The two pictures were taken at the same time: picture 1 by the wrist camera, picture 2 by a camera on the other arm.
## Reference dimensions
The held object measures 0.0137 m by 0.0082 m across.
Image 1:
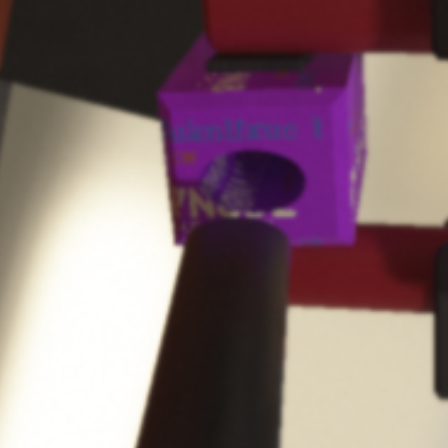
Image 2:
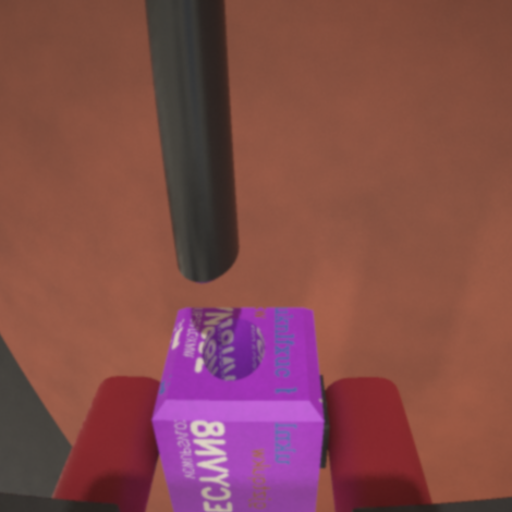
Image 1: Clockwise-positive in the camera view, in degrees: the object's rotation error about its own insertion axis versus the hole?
4°
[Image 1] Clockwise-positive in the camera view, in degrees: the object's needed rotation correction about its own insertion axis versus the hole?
-4°
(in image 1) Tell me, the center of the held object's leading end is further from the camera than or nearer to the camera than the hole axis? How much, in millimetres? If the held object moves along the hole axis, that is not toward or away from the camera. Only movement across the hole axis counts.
Further, 2 mm
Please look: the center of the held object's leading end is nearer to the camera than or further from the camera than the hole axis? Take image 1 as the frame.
Further
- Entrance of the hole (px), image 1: (252, 182)
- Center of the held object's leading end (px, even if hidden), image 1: (237, 243)
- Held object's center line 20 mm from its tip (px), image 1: (226, 316)
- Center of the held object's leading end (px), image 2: (209, 256)
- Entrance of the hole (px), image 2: (233, 347)
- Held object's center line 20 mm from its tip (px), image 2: (194, 113)
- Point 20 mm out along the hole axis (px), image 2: (227, 226)
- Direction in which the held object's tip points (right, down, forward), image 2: [0.02, 0.77, 0.64]
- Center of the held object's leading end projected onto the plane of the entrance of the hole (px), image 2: (216, 347)
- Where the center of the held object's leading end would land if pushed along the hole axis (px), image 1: (254, 199)
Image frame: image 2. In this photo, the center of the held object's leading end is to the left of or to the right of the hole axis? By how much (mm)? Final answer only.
Left, 3 mm
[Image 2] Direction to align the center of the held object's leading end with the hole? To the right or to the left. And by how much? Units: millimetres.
Right, 3 mm
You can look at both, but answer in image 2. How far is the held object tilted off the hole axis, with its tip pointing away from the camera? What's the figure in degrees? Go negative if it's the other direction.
+5
